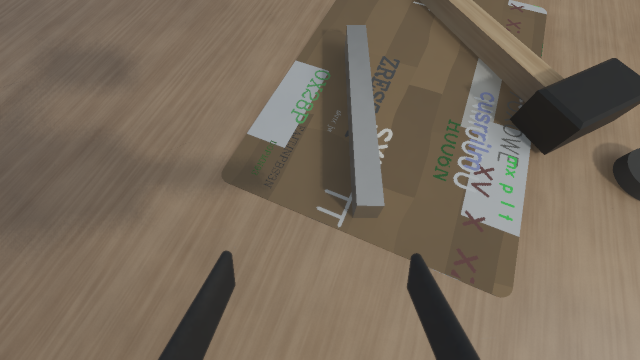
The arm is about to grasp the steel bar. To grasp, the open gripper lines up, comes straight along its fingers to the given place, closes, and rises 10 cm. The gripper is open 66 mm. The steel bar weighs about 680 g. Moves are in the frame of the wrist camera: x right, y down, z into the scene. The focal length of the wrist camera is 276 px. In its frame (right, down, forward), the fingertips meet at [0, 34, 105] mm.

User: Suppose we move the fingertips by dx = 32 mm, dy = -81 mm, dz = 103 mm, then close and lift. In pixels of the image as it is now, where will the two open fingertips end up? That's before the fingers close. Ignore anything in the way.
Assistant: [319, 117] and [407, 118]

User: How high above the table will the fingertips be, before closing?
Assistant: 32 mm

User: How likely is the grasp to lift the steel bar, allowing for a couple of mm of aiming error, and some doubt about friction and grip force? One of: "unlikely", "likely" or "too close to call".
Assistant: too close to call

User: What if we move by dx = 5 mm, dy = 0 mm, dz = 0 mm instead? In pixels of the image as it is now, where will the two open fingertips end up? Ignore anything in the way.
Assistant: [247, 268] and [420, 270]

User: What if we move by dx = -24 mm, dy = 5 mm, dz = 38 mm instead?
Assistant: [210, 255] and [337, 256]

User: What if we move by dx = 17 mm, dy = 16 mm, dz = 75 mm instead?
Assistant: [295, 256] and [396, 257]

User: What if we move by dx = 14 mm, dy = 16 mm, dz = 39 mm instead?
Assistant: [283, 274] and [410, 276]
